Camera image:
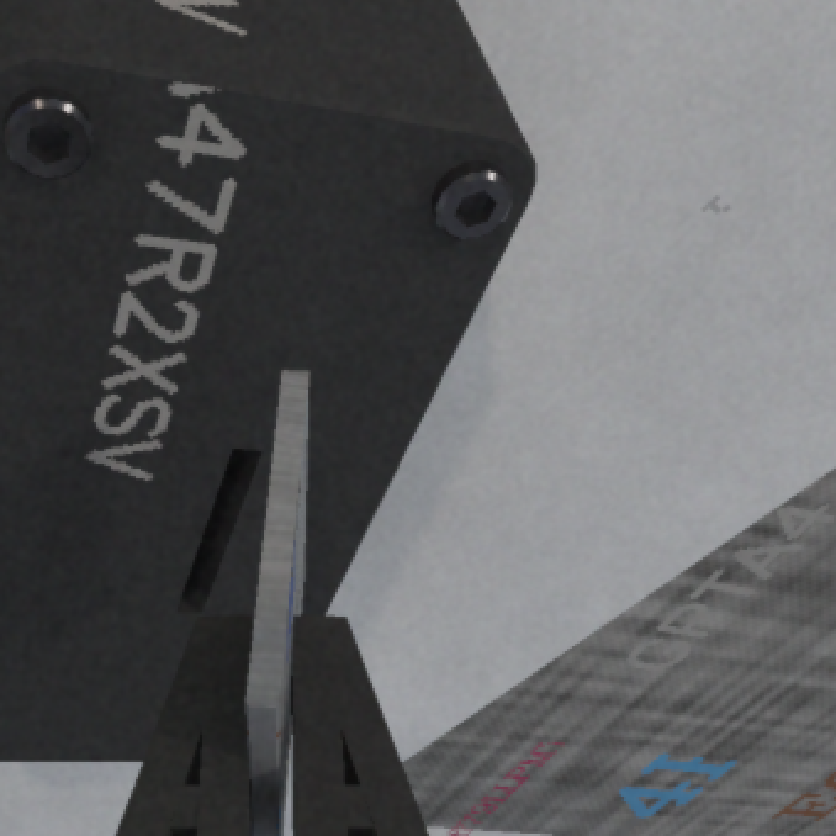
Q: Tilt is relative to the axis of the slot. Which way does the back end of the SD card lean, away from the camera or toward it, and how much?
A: Toward the camera, 4 degrees.

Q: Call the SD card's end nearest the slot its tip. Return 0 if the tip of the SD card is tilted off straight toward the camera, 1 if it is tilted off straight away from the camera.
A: 1

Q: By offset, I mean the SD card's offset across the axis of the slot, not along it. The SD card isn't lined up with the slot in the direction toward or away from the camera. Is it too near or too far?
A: Too near

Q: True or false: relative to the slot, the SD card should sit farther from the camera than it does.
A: True

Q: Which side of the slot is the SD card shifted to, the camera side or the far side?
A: The camera side, 17 mm.

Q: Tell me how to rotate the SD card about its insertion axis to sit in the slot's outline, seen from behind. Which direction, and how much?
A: Clockwise, 16 degrees

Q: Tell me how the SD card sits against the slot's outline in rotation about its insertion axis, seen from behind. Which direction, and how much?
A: Counterclockwise, 16 degrees

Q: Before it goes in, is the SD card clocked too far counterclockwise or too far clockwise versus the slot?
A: counterclockwise

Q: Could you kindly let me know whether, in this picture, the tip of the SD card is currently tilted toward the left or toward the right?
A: The tip is tilted toward the right.

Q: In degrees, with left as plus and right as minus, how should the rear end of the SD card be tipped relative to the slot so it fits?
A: -13°

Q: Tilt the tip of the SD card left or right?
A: Left

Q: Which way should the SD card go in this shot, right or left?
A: It should go left.

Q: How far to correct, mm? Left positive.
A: 8 mm

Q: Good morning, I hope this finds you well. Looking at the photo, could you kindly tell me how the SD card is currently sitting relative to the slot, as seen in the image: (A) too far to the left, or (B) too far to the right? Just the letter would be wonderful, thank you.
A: B
